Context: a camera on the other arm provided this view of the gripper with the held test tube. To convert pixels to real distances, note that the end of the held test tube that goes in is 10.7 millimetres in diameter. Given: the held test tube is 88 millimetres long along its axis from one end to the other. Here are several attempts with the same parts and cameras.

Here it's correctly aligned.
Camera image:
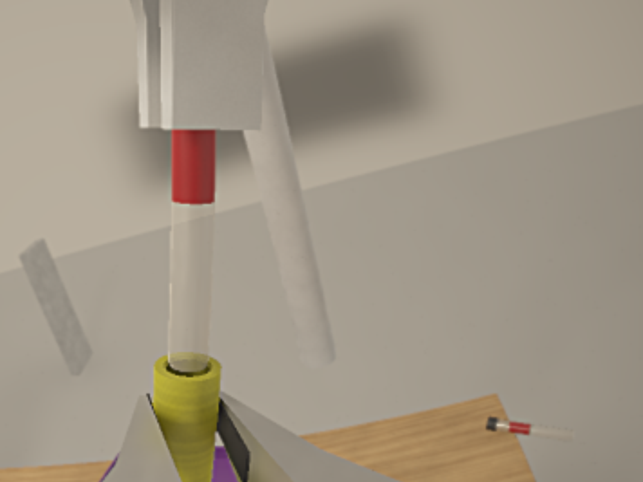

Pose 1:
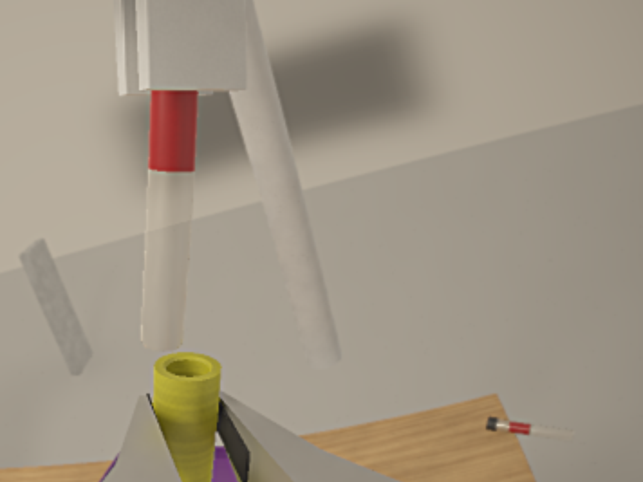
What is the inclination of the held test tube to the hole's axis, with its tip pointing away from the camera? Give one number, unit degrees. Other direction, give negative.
1

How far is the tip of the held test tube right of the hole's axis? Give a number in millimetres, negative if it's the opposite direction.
-7

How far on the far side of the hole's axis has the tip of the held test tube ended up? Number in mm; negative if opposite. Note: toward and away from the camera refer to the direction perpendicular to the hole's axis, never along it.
-6
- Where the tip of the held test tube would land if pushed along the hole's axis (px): [160, 374]

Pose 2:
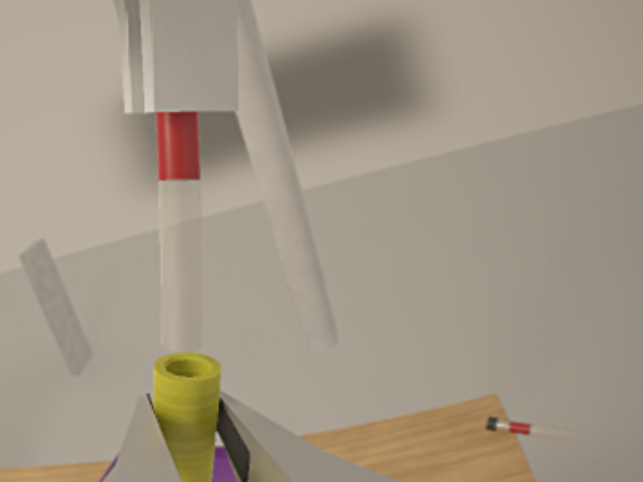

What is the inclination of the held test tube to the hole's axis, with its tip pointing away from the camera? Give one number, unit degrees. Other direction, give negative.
-9

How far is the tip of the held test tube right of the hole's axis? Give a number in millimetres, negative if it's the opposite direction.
-2

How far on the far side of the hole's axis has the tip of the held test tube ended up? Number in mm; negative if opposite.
0
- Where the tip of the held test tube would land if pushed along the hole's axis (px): [181, 366]

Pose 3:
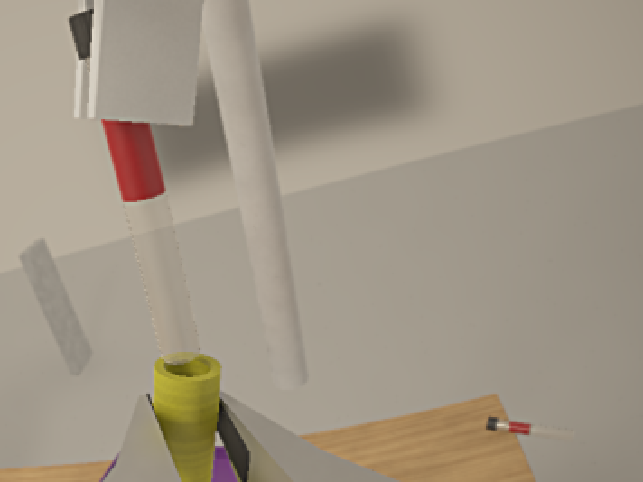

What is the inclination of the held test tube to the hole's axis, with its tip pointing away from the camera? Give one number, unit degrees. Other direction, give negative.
5

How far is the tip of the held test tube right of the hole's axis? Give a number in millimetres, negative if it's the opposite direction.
-2

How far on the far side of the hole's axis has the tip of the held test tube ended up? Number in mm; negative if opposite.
-1
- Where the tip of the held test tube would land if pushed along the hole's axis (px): [180, 366]

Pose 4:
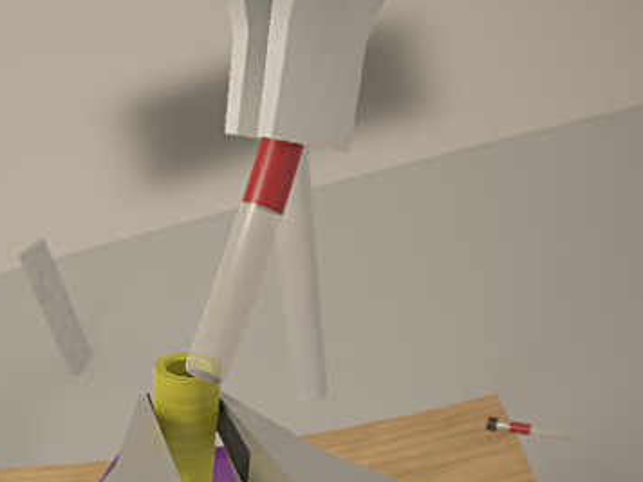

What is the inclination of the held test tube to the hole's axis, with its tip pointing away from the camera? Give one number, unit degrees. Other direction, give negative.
-13

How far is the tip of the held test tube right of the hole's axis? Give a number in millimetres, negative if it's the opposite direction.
4

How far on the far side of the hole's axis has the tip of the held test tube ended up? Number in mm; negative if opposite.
-10
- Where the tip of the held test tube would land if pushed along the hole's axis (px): [203, 383]

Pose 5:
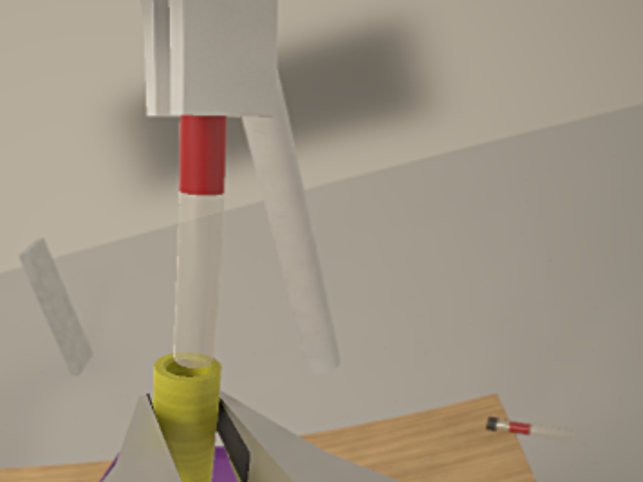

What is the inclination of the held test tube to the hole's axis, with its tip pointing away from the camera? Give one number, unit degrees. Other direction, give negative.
2

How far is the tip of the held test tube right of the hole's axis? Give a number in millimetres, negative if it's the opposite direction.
1

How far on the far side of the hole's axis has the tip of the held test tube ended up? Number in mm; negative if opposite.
-4
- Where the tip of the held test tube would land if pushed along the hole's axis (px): [193, 371]

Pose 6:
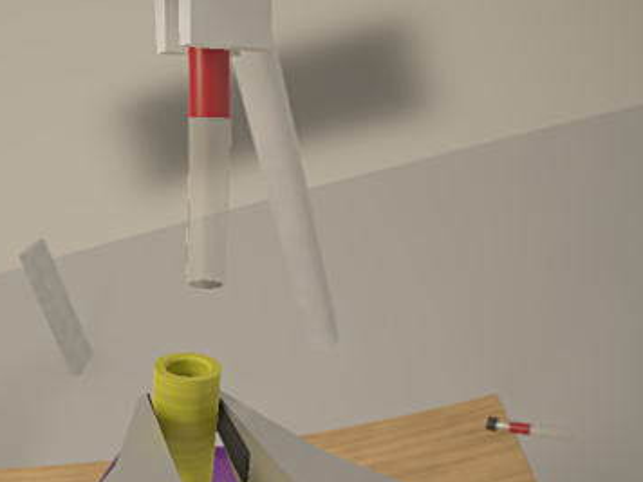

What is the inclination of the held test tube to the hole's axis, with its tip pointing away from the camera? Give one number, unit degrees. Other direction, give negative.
-4

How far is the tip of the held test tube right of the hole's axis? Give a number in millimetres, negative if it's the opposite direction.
4

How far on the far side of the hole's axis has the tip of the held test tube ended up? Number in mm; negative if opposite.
7
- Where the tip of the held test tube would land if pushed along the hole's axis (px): [202, 355]

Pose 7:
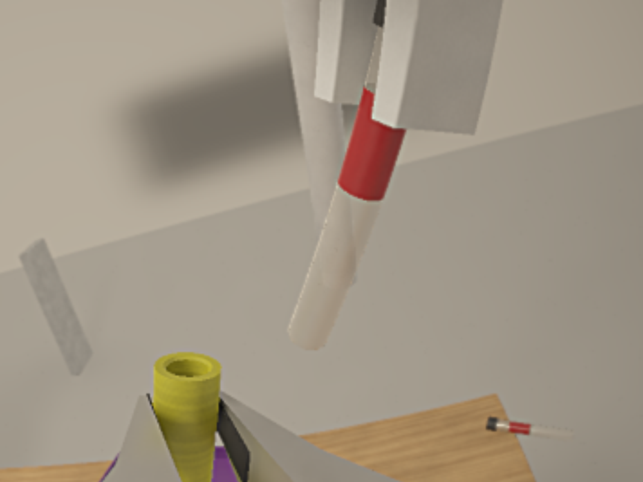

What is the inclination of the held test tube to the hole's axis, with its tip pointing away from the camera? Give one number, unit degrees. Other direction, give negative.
20

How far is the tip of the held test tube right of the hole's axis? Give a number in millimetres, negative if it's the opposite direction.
31
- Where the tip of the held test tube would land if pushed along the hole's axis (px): [301, 374]
